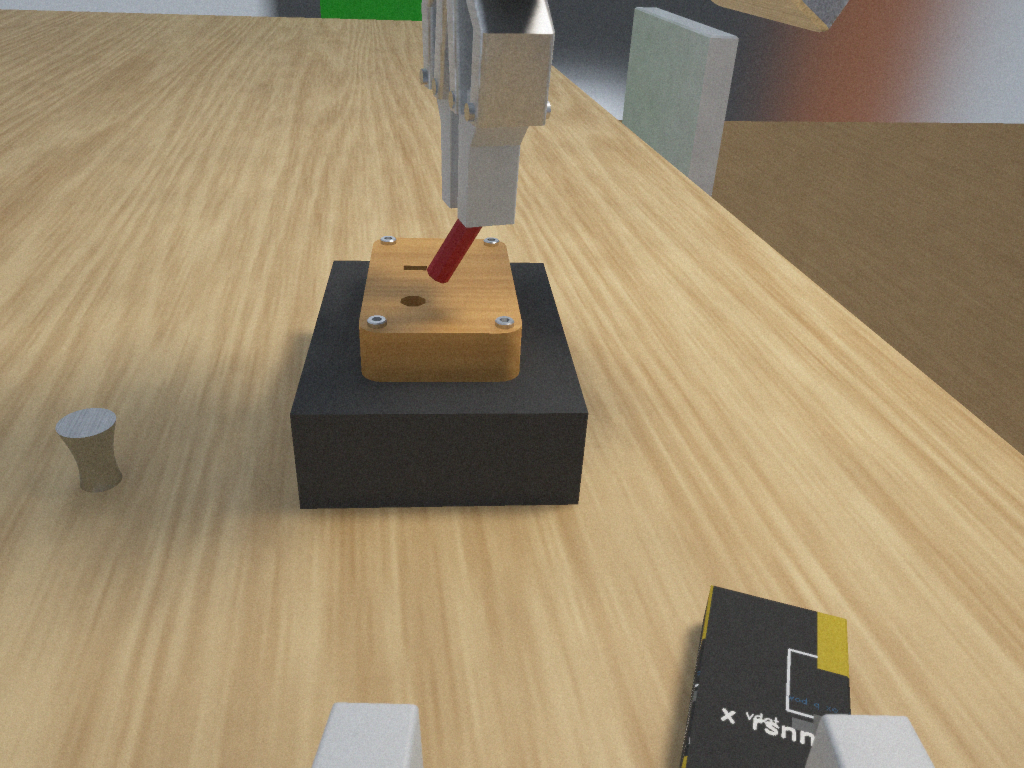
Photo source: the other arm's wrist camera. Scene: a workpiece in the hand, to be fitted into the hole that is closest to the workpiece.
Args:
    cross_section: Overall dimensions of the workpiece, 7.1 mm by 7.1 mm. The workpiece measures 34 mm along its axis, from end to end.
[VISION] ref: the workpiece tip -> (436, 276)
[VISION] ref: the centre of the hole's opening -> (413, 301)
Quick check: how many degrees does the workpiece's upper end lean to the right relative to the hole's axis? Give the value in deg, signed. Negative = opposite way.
29
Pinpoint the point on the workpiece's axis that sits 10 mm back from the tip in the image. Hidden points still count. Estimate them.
(452, 251)
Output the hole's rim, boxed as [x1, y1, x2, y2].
[400, 295, 425, 306]
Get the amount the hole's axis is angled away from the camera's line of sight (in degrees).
65 deg
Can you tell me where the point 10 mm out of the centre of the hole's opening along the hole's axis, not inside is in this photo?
(412, 271)
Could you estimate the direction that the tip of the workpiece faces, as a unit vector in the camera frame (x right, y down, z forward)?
[-0.53, 0.74, 0.42]
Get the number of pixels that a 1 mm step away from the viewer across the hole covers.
1.3
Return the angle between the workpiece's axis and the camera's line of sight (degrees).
68 deg
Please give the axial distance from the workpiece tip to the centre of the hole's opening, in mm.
8.4 mm
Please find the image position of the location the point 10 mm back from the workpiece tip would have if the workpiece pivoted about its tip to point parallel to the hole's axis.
(436, 246)
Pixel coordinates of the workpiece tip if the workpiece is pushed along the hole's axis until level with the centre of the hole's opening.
(436, 301)
